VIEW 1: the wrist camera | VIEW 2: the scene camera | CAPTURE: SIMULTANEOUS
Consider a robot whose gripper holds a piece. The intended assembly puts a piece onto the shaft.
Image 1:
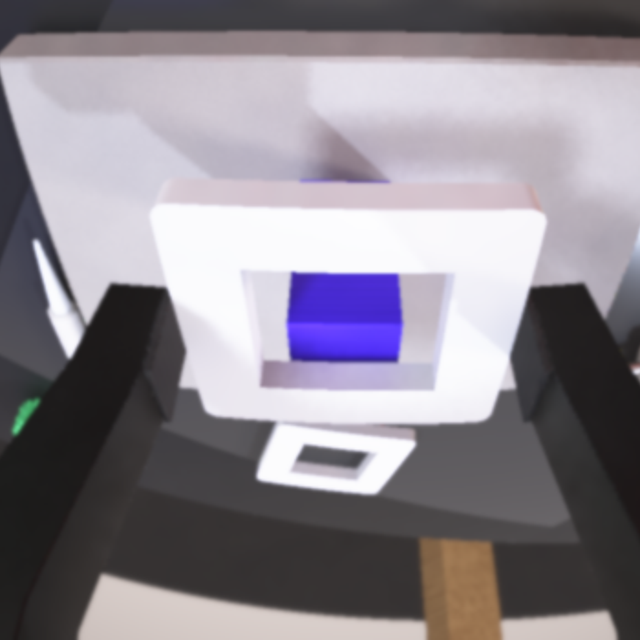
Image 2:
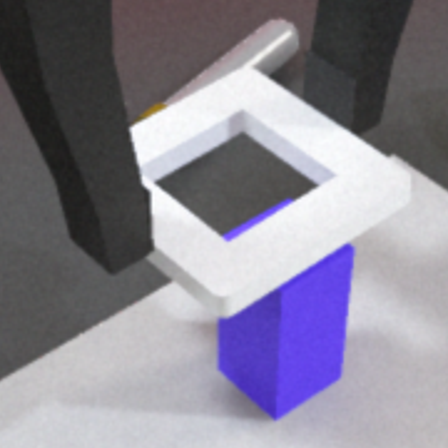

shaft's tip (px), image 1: [344, 357]
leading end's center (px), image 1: [348, 309]
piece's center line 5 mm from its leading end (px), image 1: [347, 332]
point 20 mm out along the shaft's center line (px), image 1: [343, 452]
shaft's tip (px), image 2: [286, 243]
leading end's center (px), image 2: [236, 194]
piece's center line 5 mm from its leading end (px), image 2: [235, 176]
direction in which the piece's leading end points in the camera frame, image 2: [0.04, 0.66, 0.75]
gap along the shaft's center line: 2.0 mm
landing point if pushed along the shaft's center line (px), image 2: [236, 202]
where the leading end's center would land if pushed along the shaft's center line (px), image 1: [348, 299]
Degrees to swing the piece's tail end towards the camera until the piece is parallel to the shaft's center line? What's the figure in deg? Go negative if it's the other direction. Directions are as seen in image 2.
-1
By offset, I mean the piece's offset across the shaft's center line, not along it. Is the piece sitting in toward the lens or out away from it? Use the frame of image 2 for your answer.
out
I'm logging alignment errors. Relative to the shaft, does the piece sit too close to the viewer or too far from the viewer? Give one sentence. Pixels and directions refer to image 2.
It sits too far from the viewer.
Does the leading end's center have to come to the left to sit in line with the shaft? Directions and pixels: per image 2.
no
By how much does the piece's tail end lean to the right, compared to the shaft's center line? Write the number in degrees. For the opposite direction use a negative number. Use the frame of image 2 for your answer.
-1
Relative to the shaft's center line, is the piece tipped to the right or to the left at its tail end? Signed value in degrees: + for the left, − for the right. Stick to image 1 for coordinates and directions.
1
